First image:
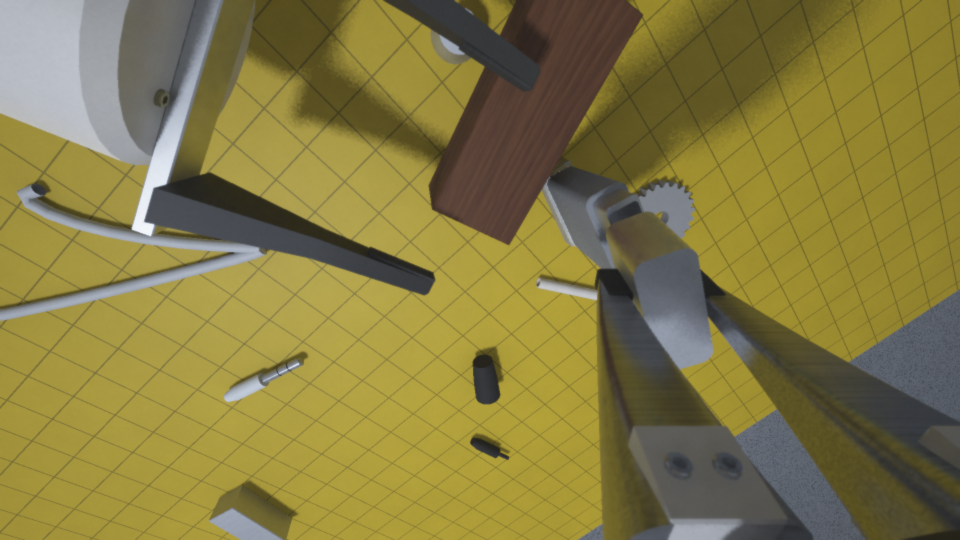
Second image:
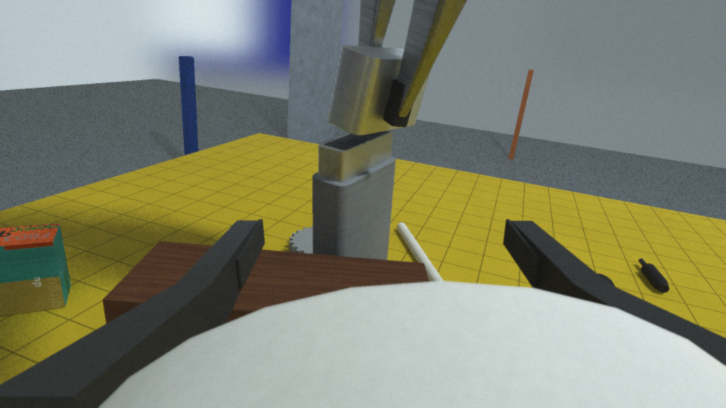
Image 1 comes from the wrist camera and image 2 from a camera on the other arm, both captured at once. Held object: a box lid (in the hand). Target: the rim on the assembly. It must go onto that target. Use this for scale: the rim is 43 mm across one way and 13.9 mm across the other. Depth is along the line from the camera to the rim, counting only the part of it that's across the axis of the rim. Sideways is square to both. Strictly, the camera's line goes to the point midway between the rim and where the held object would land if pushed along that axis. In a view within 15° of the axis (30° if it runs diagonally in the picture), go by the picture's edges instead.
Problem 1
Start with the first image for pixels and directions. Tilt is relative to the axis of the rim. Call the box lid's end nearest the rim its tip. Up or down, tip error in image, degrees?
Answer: Up 10.5°
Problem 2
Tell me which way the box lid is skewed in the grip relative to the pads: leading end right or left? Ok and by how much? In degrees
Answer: 0.0°
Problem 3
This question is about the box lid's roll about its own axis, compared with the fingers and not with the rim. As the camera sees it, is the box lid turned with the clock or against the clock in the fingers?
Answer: against
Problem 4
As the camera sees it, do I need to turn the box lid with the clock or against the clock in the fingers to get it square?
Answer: with
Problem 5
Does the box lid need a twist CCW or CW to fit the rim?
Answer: It needs a 5.2° twist CCW.
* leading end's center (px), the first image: [641, 270]
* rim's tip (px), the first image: [638, 247]
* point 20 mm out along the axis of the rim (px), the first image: [666, 264]
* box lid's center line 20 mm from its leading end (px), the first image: [662, 297]
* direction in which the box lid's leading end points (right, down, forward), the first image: [0.00, -0.50, 0.87]
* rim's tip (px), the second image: [358, 137]
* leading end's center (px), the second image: [373, 122]
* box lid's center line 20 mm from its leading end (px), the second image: [384, 78]
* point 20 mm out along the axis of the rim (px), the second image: [359, 93]
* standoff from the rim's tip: 6.8 mm
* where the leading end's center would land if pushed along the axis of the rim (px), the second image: [372, 136]
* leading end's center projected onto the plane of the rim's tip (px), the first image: [633, 264]
